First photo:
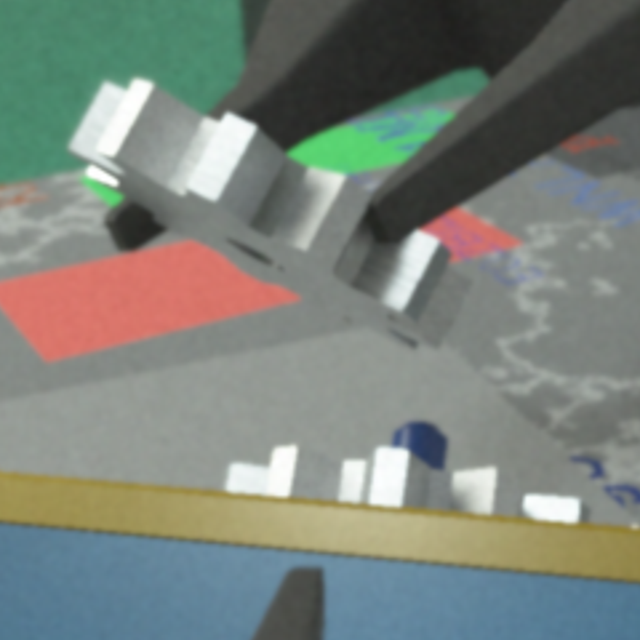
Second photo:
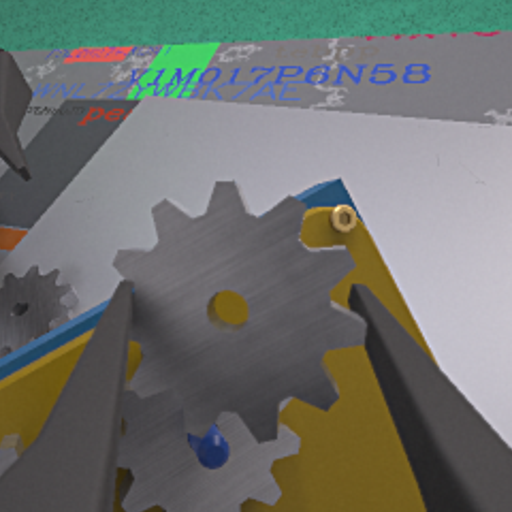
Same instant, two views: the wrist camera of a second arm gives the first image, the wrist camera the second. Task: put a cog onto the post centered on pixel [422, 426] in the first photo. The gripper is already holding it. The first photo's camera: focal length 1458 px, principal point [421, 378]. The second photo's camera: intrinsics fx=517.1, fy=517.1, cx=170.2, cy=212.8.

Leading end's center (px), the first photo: [255, 254]
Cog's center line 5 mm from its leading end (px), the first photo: [277, 212]
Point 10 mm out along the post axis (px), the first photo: [433, 346]
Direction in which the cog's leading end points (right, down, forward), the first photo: [-0.46, 0.88, -0.10]
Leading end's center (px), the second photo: [233, 304]
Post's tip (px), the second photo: [215, 454]
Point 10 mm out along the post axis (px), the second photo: [229, 478]
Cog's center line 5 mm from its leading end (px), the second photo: [229, 308]
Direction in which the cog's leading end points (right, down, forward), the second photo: [0.25, 0.03, 0.97]
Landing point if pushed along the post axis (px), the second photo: [221, 299]
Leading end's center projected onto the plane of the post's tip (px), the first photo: [240, 332]

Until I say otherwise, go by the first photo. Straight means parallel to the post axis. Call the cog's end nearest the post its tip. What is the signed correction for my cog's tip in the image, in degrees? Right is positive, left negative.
19°

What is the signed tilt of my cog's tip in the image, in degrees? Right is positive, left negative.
-19°

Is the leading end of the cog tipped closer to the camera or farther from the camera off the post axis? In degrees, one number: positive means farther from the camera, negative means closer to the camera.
15

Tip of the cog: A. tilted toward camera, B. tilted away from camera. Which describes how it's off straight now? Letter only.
B

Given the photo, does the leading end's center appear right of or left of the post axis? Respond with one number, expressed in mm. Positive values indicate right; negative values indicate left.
-21.1

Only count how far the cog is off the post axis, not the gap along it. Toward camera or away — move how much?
20.7 mm away from the camera.
